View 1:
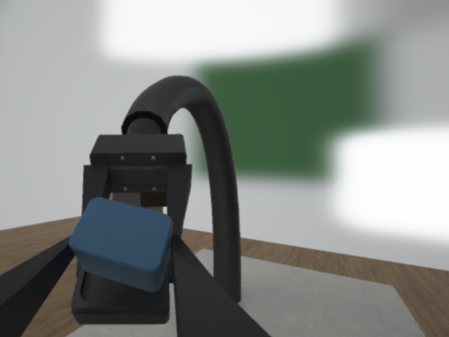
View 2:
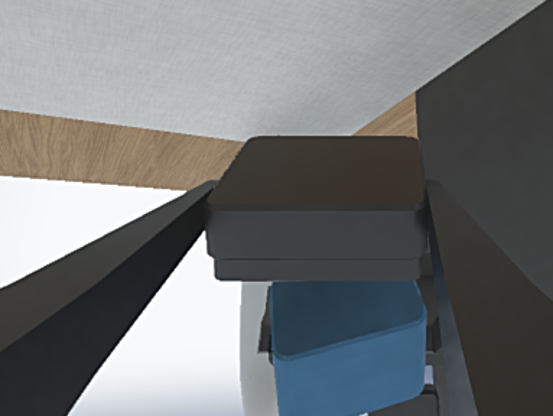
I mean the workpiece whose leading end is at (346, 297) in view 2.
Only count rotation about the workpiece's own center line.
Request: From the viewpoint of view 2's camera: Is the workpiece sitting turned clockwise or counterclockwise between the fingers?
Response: Counterclockwise
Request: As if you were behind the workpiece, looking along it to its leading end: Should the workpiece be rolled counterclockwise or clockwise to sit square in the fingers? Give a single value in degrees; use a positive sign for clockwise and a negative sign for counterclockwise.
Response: -16.1
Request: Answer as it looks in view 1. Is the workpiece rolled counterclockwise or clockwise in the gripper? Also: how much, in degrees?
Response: 16.1° clockwise
